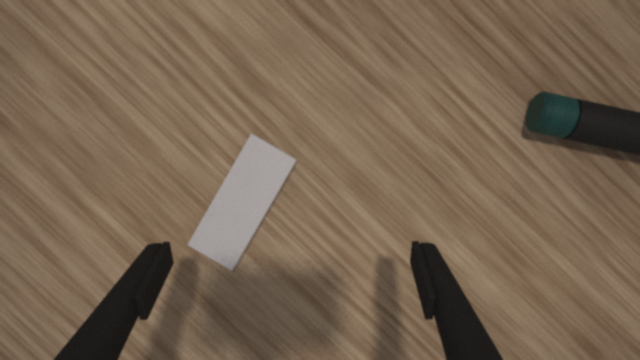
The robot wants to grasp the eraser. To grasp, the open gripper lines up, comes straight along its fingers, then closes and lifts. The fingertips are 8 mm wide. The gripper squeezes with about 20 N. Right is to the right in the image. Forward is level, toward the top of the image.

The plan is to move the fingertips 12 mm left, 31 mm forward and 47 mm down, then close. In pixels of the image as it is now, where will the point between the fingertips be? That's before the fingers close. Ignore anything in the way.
(268, 149)

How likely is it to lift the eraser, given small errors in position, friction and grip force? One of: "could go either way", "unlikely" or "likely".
could go either way

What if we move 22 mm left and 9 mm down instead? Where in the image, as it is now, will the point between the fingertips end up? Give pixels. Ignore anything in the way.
(222, 245)

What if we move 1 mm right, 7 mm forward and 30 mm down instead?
(301, 214)

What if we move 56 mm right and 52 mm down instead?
(438, 225)
